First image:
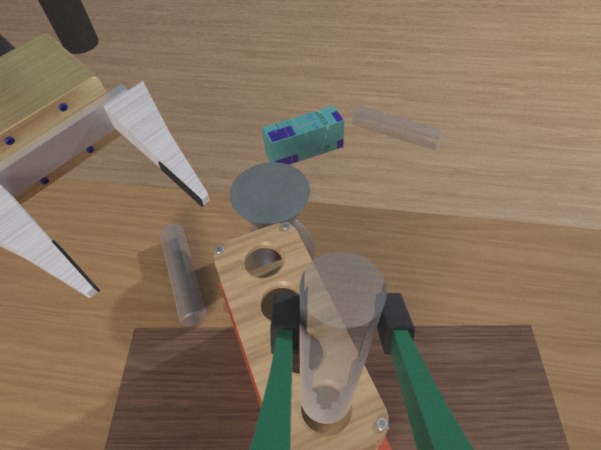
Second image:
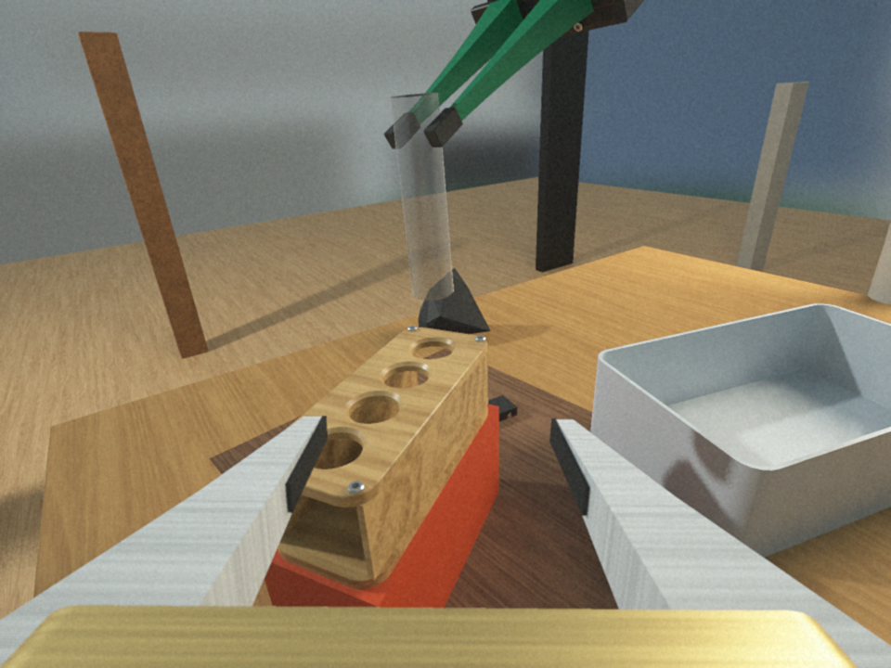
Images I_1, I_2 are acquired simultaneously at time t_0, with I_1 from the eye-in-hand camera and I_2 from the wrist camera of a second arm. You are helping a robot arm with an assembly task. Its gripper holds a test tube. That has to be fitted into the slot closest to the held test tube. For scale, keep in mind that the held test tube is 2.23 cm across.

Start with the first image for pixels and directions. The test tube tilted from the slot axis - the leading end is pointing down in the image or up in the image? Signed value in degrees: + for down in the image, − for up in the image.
0
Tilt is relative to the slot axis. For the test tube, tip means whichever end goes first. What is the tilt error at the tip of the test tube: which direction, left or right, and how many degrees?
Left, 3°
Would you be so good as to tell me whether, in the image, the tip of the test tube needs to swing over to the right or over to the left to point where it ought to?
It needs to swing 3° over to the right.
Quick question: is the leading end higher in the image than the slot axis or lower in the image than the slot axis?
lower
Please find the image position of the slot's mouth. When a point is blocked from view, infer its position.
(324, 406)
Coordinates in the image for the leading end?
(325, 396)
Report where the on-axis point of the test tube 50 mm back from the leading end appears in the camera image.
(332, 354)
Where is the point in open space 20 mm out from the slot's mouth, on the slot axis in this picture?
(324, 395)
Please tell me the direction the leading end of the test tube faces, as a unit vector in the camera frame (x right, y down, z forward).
[0.00, 0.60, 0.80]
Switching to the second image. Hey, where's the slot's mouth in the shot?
(432, 347)
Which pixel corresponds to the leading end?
(433, 294)
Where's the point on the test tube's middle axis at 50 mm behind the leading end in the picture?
(424, 199)
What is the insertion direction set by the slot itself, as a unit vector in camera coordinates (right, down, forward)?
[0.05, 0.90, 0.43]
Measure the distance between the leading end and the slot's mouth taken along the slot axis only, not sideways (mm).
31 mm
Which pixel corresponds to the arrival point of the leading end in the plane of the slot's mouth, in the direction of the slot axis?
(436, 345)
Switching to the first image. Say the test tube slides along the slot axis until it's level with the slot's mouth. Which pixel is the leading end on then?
(326, 415)
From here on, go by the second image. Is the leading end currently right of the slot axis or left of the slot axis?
right
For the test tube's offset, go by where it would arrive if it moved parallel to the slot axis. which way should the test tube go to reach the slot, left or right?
left
